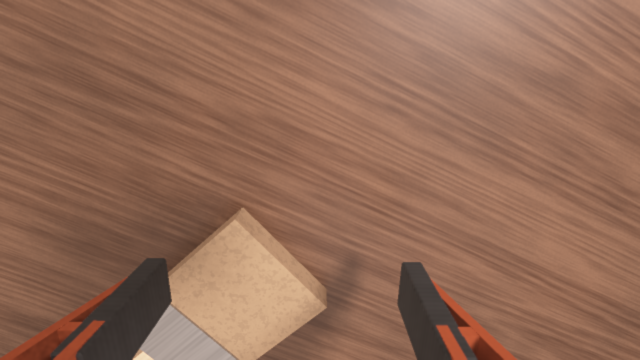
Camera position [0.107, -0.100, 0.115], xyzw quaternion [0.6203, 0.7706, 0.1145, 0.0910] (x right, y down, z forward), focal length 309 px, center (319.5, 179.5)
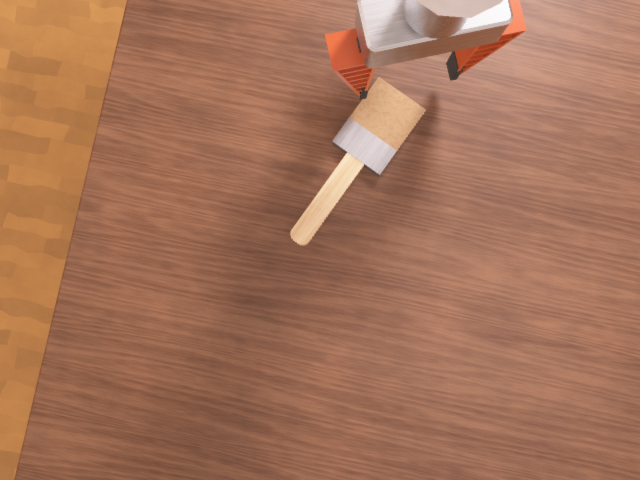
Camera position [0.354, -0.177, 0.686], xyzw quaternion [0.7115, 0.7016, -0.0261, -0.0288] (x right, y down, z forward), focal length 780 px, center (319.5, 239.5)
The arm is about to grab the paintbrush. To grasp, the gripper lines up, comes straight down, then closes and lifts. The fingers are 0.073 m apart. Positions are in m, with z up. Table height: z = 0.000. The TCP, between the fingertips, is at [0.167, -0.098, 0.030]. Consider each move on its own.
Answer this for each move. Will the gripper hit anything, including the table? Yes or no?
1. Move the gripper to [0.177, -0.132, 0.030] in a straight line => No
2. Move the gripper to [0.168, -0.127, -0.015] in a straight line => Yes
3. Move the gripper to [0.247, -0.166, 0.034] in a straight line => No
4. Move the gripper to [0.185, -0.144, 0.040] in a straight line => No
